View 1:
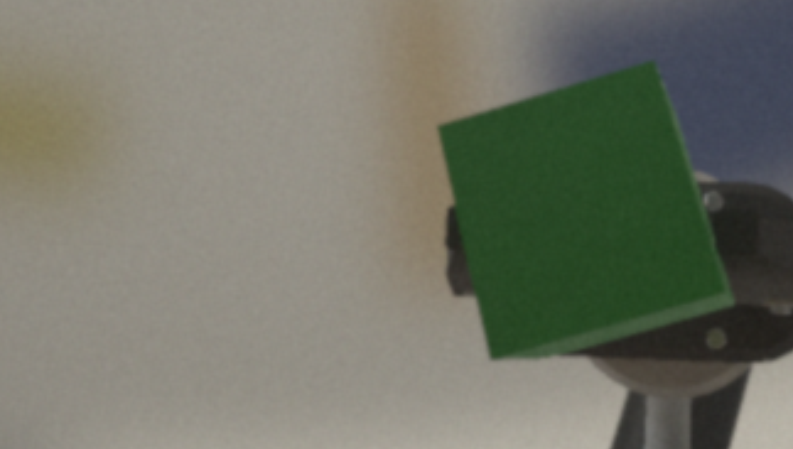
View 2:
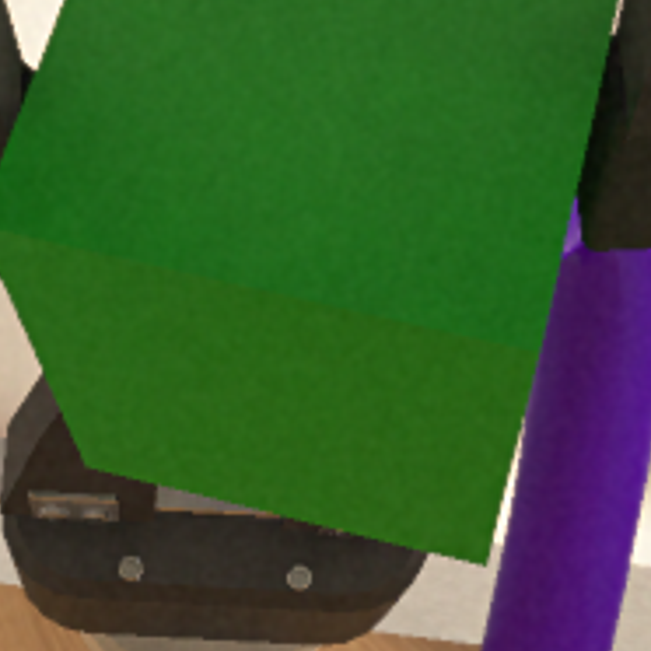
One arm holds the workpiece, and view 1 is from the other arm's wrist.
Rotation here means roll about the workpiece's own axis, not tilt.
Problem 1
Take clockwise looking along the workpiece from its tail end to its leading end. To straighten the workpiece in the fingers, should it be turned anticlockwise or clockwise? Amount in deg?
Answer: 16.7 degrees anticlockwise
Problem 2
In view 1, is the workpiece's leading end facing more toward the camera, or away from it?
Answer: Toward
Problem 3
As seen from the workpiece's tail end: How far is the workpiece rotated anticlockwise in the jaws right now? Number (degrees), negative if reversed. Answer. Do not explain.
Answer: -16.7
